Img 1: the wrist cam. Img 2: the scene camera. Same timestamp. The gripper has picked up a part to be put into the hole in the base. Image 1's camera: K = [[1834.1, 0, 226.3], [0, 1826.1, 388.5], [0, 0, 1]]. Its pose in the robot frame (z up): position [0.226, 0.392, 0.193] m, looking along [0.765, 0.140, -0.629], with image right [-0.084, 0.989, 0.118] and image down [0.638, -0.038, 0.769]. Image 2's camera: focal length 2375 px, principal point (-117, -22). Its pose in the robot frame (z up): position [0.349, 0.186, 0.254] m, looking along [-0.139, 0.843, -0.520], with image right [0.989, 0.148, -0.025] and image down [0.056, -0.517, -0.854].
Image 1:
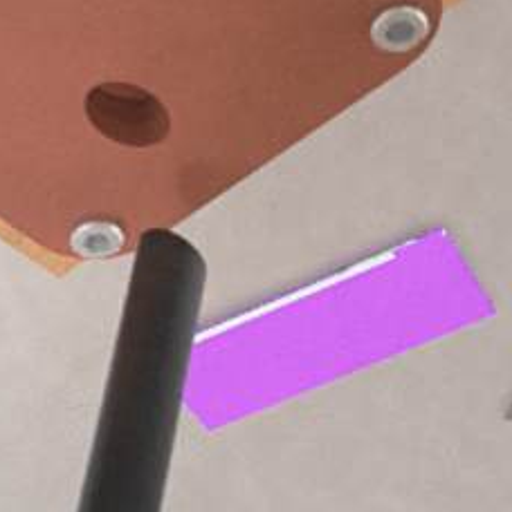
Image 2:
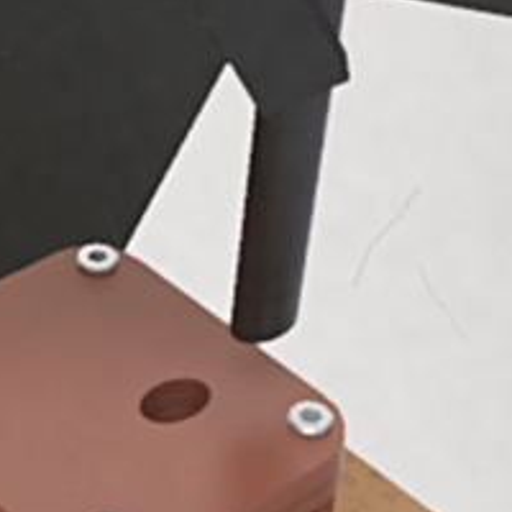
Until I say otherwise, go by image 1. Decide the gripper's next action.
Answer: Swing the part's rear end 14 degrees right, pivoting on its tip. Roll it 11 degrees counterclockwise, as seen from its rear end. Move the part 2.5 mm left and 10.5 mm to the near side. Then guide it straight in.
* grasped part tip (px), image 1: (172, 259)
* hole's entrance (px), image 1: (127, 114)
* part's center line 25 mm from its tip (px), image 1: (130, 458)
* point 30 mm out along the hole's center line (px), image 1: (156, 344)
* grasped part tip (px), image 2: (263, 321)
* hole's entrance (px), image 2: (175, 400)
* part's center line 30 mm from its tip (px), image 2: (285, 161)
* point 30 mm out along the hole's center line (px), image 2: (185, 202)
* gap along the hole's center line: 10.1 mm
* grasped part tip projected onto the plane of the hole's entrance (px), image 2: (259, 385)
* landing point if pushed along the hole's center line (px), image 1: (162, 187)
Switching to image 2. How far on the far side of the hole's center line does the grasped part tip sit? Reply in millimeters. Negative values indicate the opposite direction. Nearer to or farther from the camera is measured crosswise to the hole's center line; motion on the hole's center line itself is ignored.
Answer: 4.1
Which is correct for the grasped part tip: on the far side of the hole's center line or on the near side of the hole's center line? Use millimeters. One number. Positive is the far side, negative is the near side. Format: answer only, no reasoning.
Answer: 4.1
